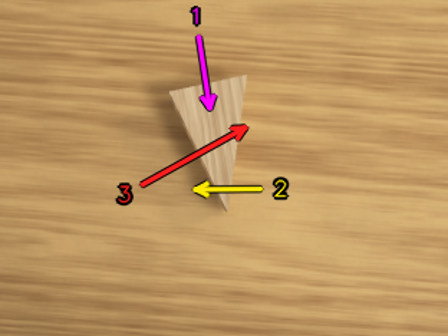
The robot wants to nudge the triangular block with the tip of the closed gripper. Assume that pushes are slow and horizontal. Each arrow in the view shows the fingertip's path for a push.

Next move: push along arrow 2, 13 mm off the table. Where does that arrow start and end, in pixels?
From [260, 189] to [195, 189]

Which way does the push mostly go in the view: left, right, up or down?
left

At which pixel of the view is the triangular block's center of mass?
[213, 130]

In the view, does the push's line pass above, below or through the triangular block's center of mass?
Below it

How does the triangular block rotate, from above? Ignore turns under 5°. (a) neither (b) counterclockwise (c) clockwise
c
